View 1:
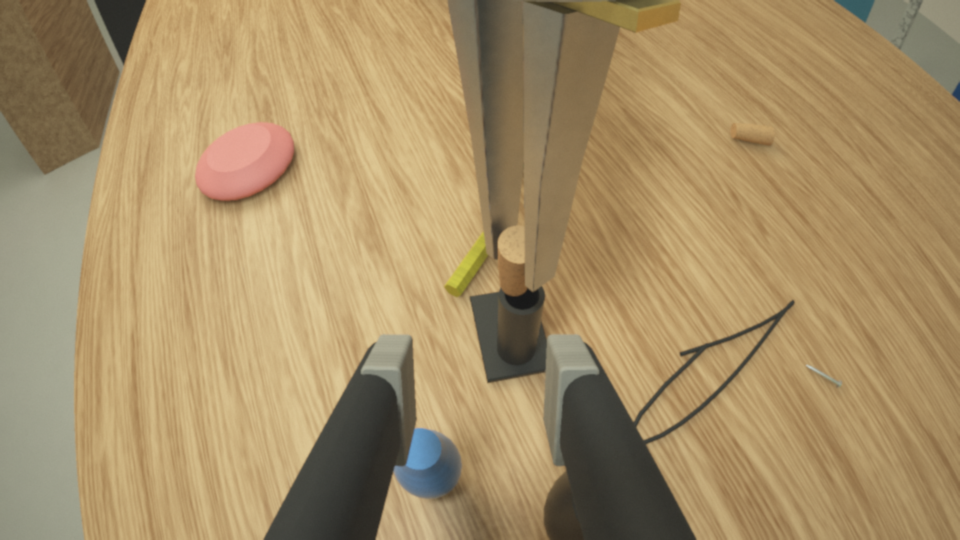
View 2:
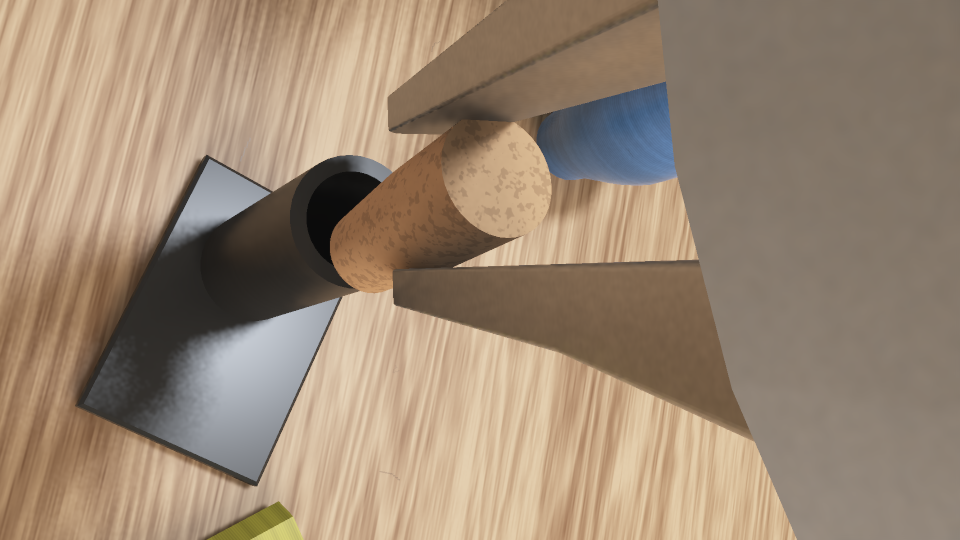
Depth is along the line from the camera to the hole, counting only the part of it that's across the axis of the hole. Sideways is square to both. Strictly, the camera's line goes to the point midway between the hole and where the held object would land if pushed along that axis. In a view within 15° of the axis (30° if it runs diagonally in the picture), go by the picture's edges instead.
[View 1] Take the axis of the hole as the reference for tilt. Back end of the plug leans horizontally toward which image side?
Right
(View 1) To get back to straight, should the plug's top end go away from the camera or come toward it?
Away
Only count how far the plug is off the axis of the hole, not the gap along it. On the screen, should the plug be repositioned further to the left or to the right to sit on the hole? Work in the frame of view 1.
It should be repositioned further to the right.
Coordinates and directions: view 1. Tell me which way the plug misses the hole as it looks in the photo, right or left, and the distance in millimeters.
Left, 4.2 millimeters
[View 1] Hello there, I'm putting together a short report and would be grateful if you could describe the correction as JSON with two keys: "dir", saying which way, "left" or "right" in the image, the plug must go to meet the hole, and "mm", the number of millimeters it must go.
{"dir": "right", "mm": 4.2}
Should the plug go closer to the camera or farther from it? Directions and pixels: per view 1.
Closer
